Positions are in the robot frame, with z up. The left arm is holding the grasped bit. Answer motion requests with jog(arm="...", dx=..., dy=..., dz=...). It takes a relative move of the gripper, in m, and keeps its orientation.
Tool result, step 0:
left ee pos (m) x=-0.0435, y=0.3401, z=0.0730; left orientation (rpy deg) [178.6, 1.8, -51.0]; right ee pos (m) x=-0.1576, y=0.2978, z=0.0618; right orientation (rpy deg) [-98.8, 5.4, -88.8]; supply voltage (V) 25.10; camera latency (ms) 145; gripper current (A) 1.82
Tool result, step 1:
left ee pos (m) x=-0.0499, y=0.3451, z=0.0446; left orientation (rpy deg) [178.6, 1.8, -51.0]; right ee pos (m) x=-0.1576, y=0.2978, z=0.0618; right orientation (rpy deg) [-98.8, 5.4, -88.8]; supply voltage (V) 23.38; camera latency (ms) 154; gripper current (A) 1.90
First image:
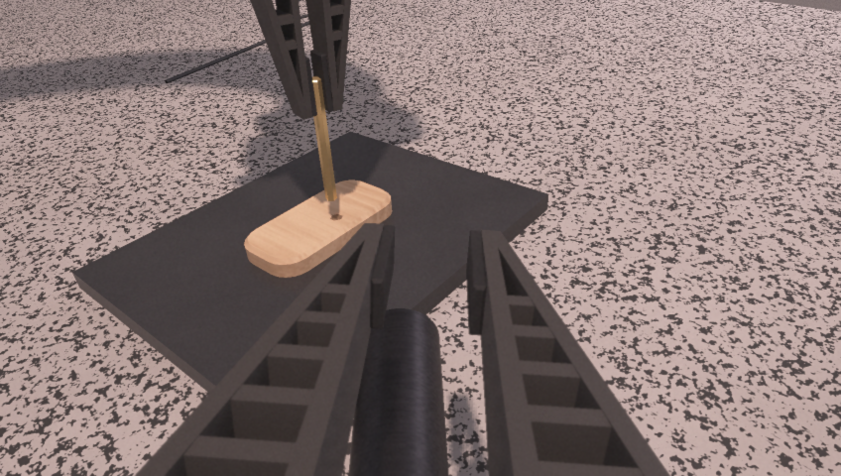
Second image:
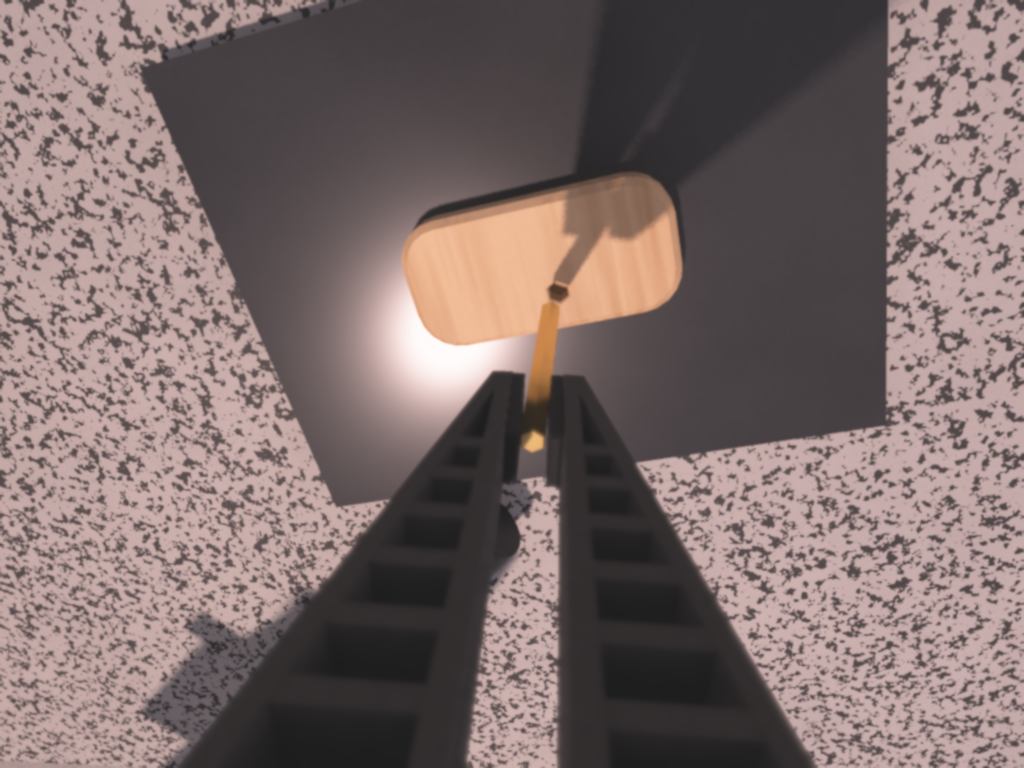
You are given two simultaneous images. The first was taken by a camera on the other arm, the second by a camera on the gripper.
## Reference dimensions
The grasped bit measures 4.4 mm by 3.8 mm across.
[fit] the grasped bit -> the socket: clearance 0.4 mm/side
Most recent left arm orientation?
[178.6, 1.8, -51.0]

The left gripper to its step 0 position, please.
jog(arm="left", dx=0.0064, dy=-0.0050, dz=0.0284)
